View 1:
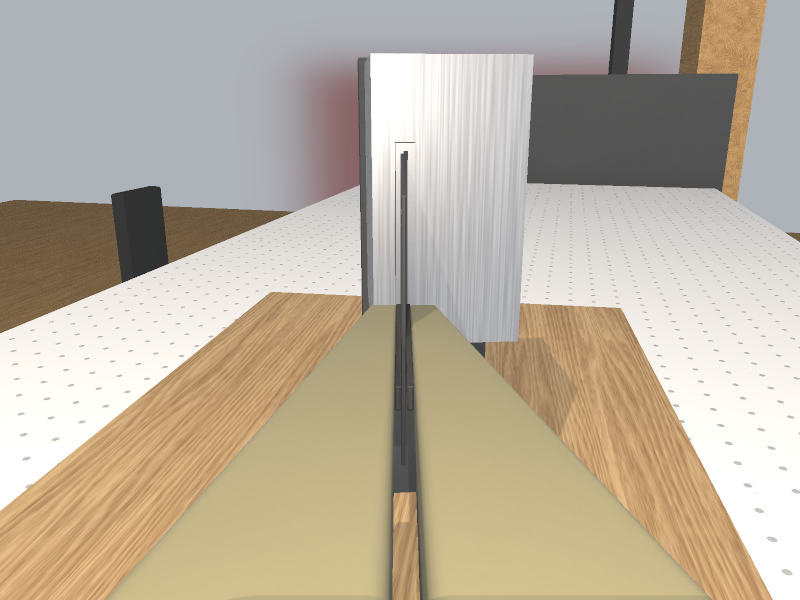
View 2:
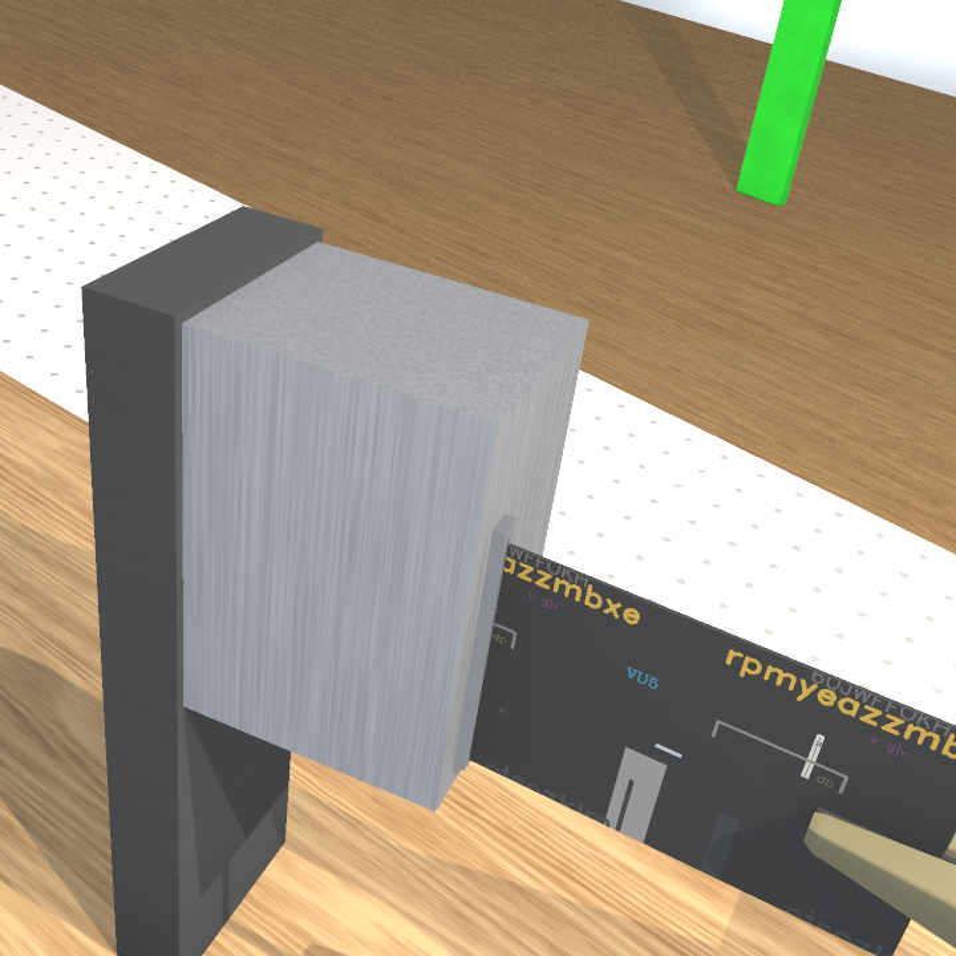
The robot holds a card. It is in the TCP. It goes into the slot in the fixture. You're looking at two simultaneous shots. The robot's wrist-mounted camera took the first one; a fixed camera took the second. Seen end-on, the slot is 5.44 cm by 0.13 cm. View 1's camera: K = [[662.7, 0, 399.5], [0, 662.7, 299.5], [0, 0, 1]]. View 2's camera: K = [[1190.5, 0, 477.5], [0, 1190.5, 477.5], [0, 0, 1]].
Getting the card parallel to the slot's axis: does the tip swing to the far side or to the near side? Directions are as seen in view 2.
Near side

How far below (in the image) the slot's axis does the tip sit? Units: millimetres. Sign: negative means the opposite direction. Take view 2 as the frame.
1.1

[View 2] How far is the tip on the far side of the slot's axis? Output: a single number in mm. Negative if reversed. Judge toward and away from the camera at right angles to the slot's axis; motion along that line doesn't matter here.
-0.4

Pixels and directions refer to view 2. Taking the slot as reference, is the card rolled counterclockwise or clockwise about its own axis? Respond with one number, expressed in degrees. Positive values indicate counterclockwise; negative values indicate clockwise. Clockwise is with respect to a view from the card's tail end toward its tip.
0
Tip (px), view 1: [402, 241]
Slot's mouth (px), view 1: [405, 239]
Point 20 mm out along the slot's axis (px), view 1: [411, 254]
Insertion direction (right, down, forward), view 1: [-0.08, -0.29, 0.95]
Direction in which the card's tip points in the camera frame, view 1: [0.00, -0.30, 0.95]
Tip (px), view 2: [488, 658]
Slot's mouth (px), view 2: [489, 652]
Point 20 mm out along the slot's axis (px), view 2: [587, 688]
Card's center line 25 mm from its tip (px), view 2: [608, 711]
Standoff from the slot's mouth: 0.3 mm
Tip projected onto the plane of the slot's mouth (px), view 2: [486, 657]
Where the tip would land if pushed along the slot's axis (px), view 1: [402, 241]
